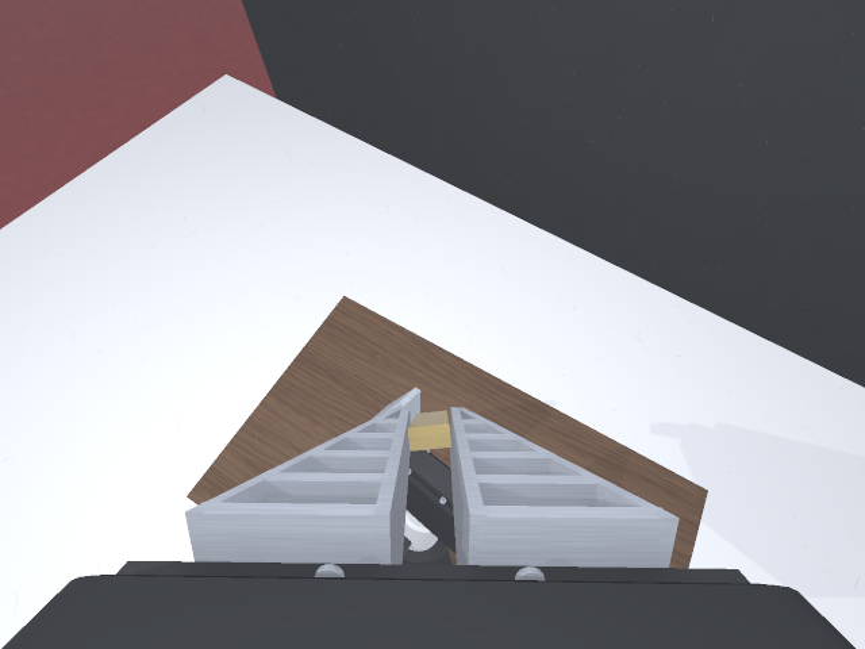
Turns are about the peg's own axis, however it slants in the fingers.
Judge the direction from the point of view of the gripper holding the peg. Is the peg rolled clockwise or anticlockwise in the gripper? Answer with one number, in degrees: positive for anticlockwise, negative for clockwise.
6
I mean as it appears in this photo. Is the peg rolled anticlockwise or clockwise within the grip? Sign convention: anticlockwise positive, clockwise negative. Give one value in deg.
6
